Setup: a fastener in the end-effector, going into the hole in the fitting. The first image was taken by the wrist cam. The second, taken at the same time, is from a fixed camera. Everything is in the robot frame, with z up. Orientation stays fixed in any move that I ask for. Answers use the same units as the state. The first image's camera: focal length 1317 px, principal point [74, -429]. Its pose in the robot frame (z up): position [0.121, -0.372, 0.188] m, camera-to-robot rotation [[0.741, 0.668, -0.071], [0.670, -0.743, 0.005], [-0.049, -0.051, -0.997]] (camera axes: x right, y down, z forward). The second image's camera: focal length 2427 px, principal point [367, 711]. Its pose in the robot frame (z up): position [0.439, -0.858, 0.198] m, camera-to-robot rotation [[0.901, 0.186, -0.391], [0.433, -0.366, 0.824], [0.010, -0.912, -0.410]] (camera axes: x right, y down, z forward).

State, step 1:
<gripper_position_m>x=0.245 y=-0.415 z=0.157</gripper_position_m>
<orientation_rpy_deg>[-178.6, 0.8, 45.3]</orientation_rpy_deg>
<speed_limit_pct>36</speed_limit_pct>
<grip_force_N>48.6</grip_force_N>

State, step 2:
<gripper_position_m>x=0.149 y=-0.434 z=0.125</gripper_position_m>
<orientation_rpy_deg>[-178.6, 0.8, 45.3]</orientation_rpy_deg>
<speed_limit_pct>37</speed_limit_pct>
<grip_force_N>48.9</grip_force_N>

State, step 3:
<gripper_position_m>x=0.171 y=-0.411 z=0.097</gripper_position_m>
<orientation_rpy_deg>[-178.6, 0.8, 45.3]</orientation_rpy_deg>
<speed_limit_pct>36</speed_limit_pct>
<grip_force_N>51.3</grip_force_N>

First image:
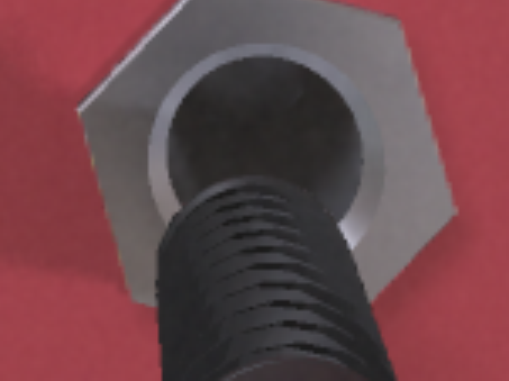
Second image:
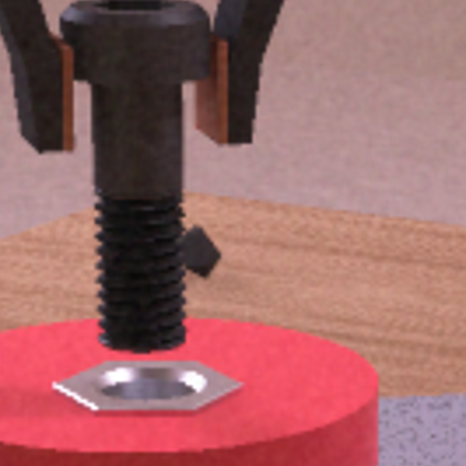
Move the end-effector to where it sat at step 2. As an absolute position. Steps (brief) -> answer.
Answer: Now at x=0.171 y=-0.411 z=0.097
Move by x=-0.022 y=-0.023 z=0.028
x: 0.171 - 0.022 = 0.149
y: -0.411 - 0.023 = -0.434
z: 0.097 + 0.028 = 0.125
So: x=0.149 y=-0.434 z=0.125

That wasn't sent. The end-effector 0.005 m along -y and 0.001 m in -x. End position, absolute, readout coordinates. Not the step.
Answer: x=0.170 y=-0.416 z=0.097
